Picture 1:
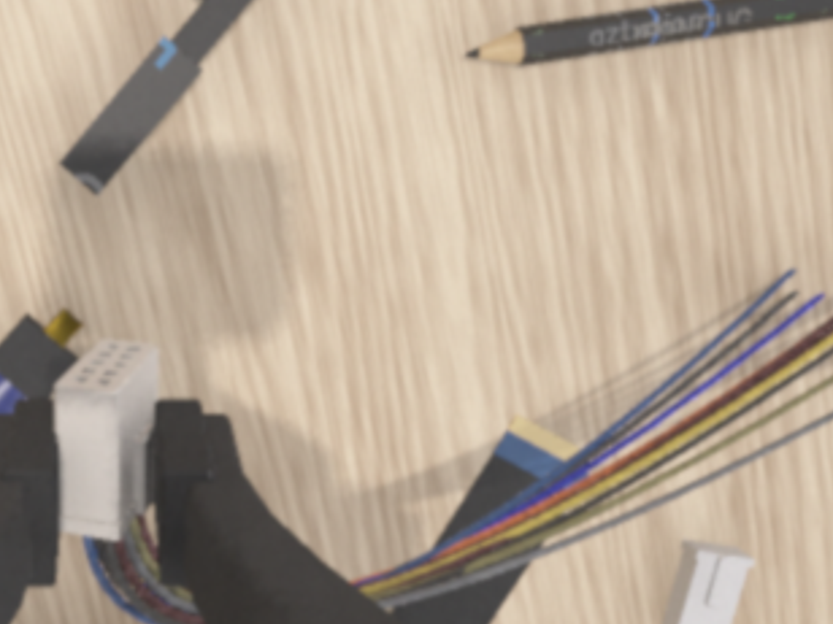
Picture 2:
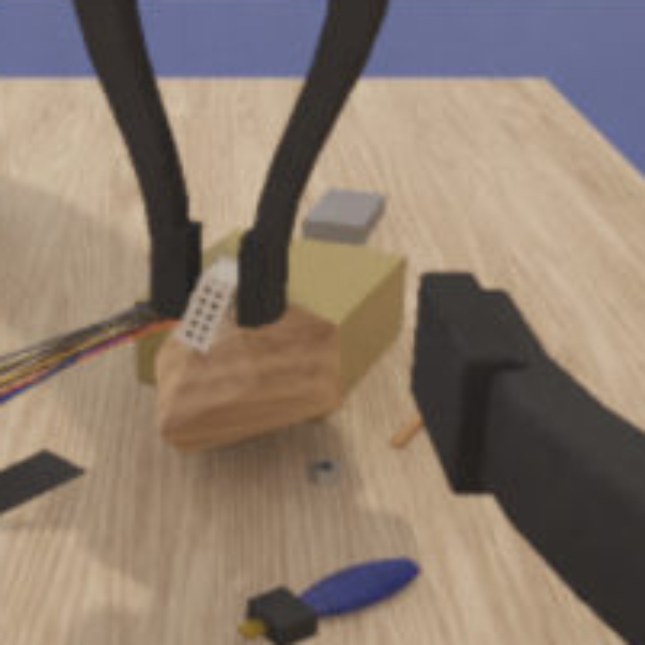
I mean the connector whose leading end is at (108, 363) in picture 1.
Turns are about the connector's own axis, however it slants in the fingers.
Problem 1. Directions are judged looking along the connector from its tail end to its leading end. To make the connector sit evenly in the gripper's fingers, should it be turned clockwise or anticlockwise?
clockwise
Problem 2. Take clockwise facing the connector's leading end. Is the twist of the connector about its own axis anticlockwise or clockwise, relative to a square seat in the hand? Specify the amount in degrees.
20° clockwise
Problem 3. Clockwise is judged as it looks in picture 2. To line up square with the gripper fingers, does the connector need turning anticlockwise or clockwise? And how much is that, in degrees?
20° anticlockwise
